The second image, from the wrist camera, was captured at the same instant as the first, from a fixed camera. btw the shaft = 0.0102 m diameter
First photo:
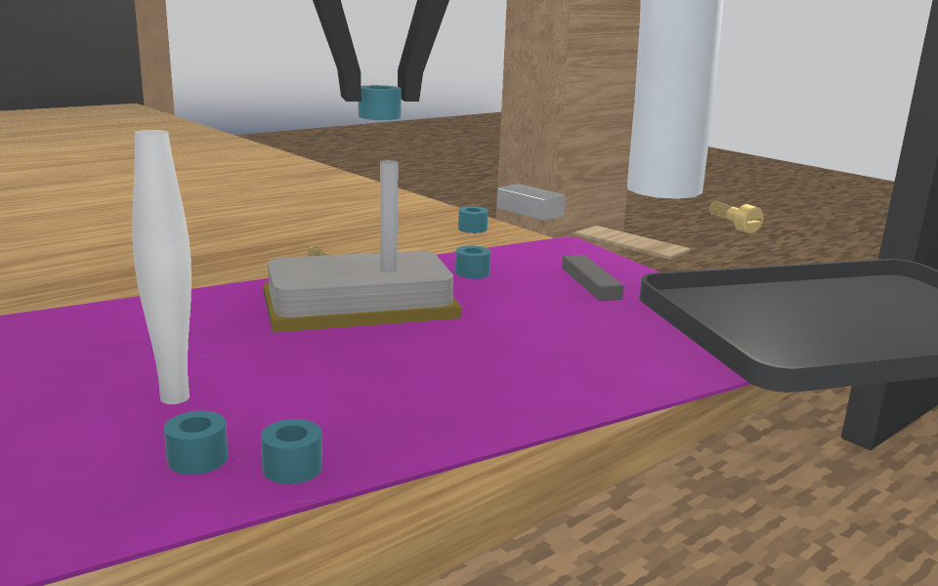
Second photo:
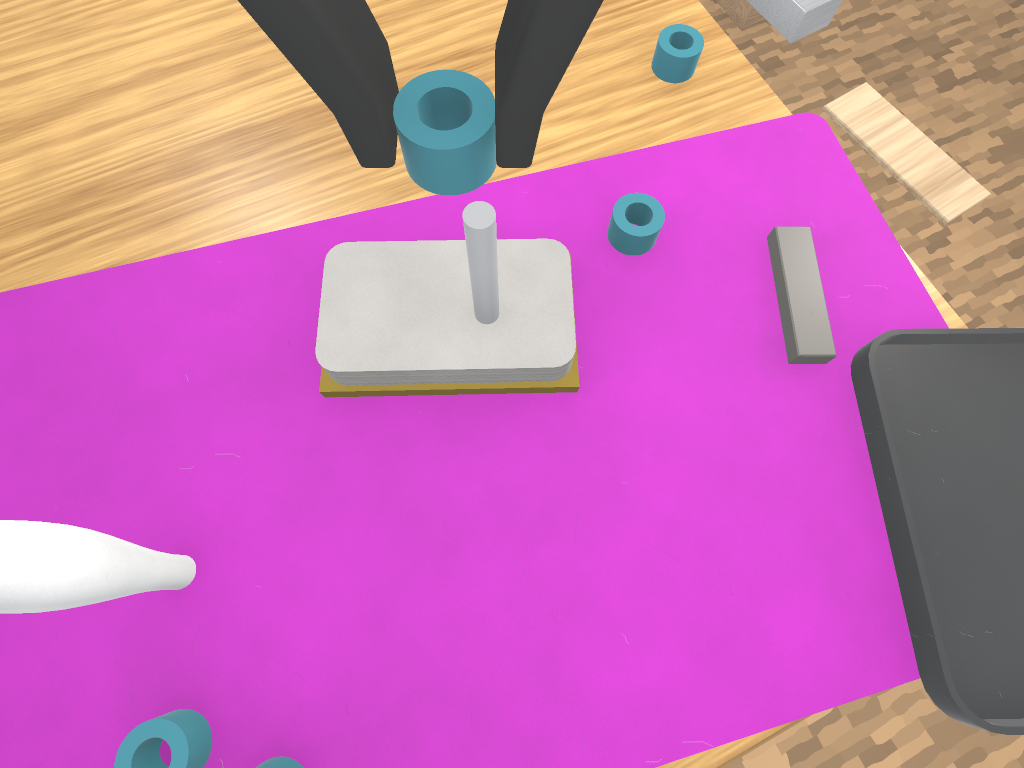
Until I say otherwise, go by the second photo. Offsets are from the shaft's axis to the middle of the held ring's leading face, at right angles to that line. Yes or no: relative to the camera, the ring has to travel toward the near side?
No
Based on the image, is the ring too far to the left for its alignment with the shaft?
Yes
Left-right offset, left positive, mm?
6 mm
